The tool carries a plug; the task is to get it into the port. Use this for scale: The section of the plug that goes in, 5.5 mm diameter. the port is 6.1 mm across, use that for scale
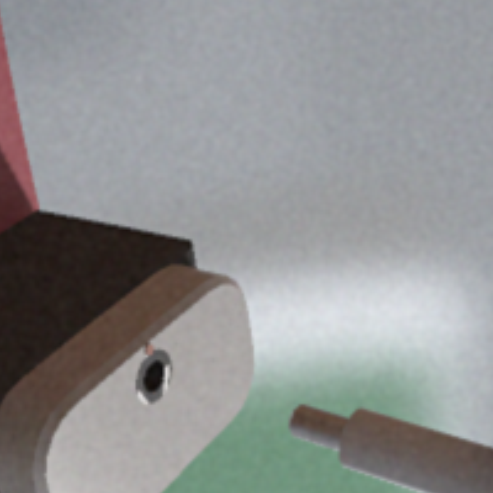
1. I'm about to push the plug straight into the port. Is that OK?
Yes. It's lined up and straight, so push it straight in.
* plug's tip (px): (294, 419)
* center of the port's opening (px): (154, 376)
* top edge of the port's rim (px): (159, 360)
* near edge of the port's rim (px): (144, 373)
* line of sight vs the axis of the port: 53 degrees
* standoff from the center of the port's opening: 29.6 mm
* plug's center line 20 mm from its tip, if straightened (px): (405, 453)
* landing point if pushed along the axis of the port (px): (153, 375)
